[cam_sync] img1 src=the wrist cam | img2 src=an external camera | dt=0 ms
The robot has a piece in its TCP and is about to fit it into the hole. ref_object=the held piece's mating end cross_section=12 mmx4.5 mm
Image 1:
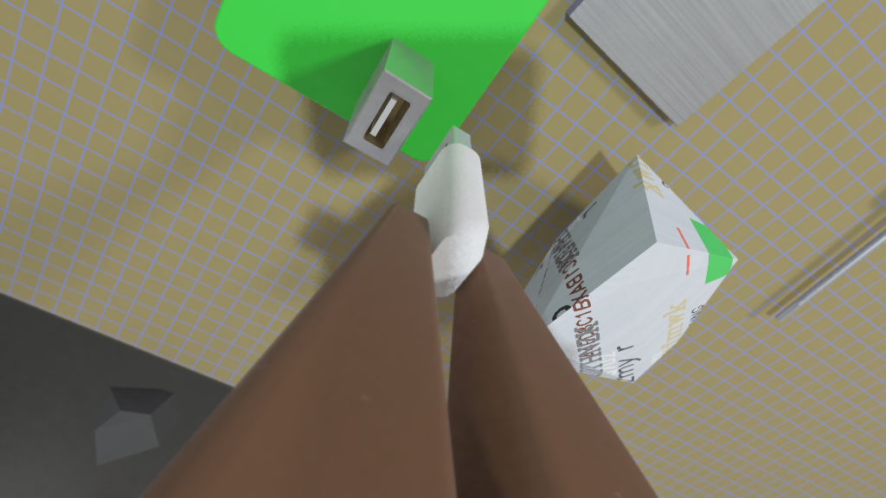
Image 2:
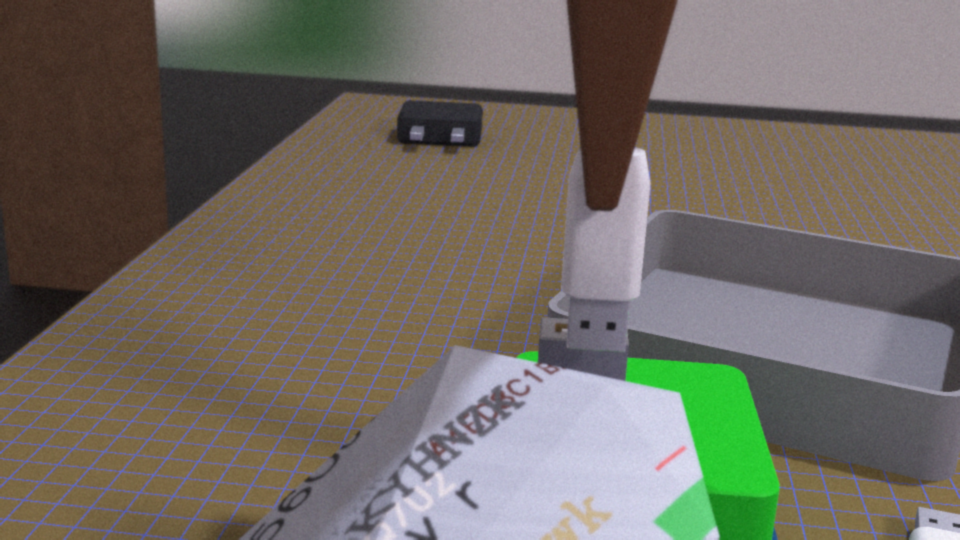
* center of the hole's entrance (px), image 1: (386, 121)
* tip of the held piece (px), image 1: (446, 151)
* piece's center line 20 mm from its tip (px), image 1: (447, 197)
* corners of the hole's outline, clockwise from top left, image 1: (390, 90), (411, 103), (382, 149), (362, 138)
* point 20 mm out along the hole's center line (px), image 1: (376, 162)
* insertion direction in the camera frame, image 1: [0.00, -0.58, 0.81]
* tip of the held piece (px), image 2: (595, 346)
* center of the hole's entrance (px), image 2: (583, 329)
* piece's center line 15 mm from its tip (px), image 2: (601, 278)
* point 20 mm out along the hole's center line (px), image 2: (590, 243)
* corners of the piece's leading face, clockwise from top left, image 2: (566, 340), (624, 343), (625, 352), (566, 349)
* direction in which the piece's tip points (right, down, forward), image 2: [-0.04, 0.94, 0.35]
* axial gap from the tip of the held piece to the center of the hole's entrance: 2.5 mm
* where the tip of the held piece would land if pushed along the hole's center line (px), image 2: (594, 357)
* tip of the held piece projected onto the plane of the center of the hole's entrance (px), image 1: (446, 146)
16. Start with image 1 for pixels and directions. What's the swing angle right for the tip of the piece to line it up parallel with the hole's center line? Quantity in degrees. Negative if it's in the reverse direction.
0
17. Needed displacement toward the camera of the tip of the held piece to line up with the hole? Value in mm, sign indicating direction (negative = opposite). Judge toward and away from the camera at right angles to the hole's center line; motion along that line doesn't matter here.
4.3
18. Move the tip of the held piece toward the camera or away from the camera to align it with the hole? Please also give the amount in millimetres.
toward, 4.3 mm
